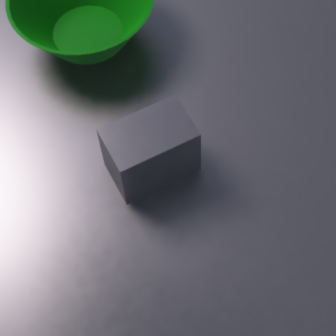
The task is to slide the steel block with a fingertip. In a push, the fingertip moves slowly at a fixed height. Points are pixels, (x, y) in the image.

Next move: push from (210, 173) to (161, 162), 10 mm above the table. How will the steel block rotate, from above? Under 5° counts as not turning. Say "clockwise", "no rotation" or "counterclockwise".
counterclockwise
